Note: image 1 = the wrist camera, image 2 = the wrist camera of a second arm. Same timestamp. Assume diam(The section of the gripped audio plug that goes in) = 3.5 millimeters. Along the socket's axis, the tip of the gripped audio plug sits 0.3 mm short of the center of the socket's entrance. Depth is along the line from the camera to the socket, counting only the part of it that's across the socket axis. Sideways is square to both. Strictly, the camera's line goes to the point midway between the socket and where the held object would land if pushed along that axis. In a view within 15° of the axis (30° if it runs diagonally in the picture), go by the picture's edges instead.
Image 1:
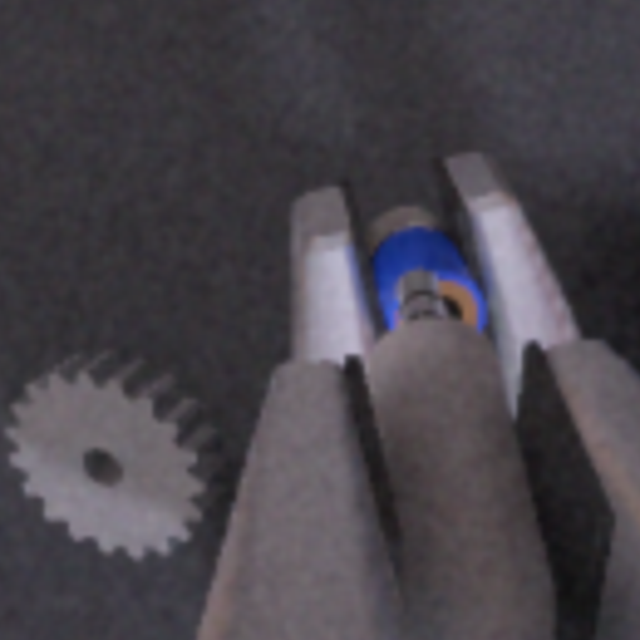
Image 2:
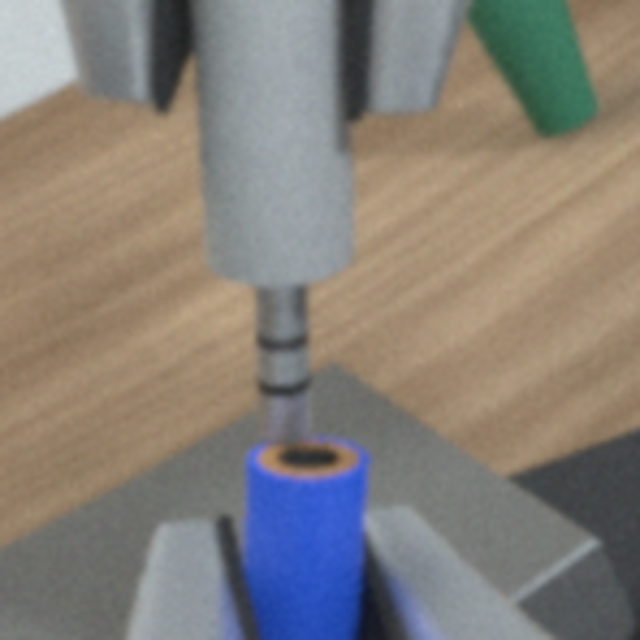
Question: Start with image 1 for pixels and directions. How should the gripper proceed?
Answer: Tilt the gripped audio plug's tail end 6.2° right and 9.3° towards the camera, pivoting on its tip. Shift the gripped audio plug 3 mm away from the camera. Then guide it straight in.
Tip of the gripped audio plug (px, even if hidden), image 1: (417, 284)
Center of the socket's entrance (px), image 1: (437, 317)
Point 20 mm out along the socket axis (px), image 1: (475, 403)
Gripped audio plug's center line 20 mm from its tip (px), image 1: (438, 415)
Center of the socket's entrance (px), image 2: (308, 458)
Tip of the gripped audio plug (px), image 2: (284, 436)
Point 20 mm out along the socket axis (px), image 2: (316, 165)
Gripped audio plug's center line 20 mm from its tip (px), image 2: (276, 168)
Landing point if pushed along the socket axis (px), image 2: (284, 441)
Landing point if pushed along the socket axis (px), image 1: (417, 283)

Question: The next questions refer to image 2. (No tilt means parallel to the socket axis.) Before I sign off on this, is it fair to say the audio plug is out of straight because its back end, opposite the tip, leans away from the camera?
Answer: No

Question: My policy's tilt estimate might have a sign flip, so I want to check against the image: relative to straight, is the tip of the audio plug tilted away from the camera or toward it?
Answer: The tip is tilted away from the camera.
